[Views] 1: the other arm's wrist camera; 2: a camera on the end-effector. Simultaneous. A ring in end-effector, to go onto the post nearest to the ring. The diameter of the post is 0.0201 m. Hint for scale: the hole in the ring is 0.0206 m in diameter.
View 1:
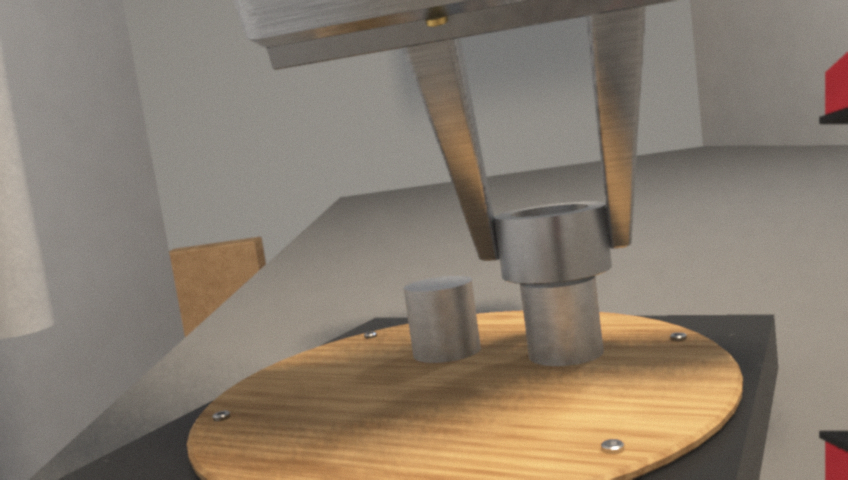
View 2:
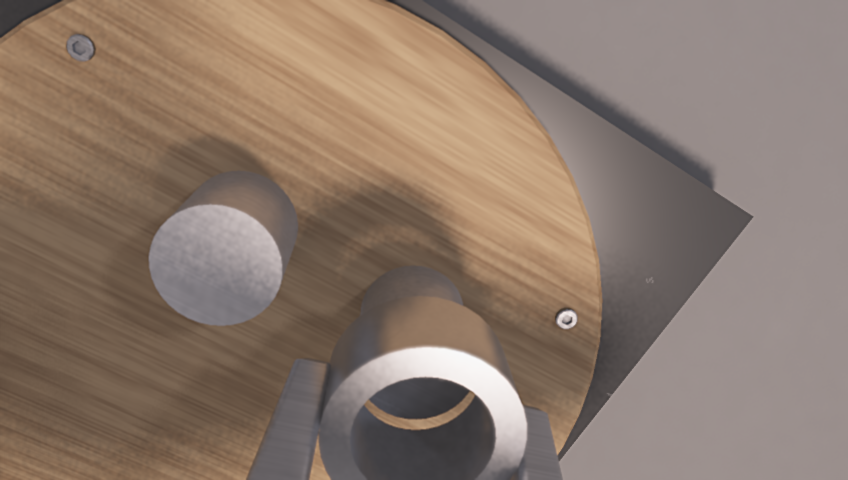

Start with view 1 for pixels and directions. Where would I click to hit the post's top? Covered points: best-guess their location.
(557, 279)

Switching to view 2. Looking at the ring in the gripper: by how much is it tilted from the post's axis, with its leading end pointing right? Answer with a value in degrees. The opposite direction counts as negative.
0.1

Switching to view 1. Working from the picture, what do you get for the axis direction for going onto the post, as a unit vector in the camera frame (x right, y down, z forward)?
[0.14, 0.98, 0.13]

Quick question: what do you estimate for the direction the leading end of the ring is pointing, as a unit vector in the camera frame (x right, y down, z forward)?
[0.14, 0.98, 0.13]

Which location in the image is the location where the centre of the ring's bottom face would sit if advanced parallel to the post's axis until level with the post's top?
(557, 279)

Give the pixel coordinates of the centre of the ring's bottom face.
(556, 271)

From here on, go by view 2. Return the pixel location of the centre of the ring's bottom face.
(417, 376)

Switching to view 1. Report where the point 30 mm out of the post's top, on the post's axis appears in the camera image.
(544, 168)

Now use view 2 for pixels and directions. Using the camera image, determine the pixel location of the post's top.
(417, 368)

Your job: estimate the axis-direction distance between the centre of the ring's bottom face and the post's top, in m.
0.0021

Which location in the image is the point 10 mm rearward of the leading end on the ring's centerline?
(421, 412)

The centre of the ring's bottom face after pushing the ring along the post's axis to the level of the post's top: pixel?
(417, 369)

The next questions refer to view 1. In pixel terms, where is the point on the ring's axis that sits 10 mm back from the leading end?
(551, 234)

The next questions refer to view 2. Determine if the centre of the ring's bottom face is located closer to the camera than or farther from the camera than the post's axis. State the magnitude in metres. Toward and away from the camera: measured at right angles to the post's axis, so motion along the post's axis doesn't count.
0.0002 m farther
